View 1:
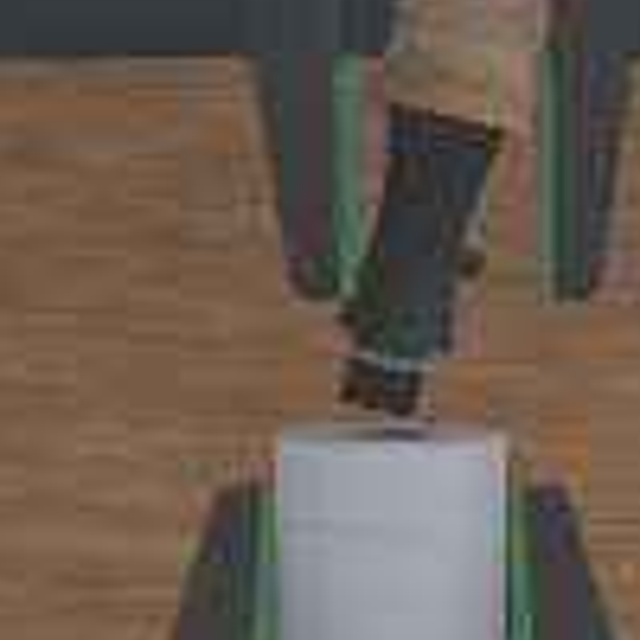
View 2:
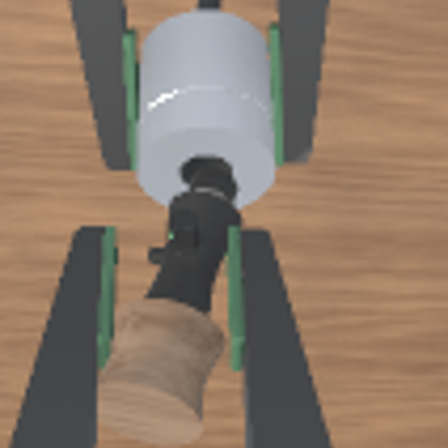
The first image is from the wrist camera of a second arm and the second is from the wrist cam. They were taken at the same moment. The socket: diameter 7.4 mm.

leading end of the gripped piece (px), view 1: [376, 406]
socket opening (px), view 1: [391, 434]
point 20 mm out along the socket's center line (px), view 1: [391, 212]
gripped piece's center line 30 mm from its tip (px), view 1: [457, 81]
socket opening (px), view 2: [206, 172]
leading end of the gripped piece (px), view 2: [215, 182]
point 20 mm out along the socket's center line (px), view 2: [207, 285]
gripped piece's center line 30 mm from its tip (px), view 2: [163, 353]
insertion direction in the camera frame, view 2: [0.01, -0.74, 0.67]
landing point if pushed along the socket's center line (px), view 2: [215, 169]
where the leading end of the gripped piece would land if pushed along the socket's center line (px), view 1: [376, 434]

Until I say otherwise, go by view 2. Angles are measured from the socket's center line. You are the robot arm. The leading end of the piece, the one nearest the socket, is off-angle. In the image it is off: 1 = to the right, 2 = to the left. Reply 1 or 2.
1

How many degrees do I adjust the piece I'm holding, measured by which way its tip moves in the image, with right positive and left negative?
-14°

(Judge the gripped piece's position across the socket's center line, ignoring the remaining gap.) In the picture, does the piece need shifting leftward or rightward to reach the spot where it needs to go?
It needs shifting leftward.

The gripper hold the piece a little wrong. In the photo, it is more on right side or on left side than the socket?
Right side
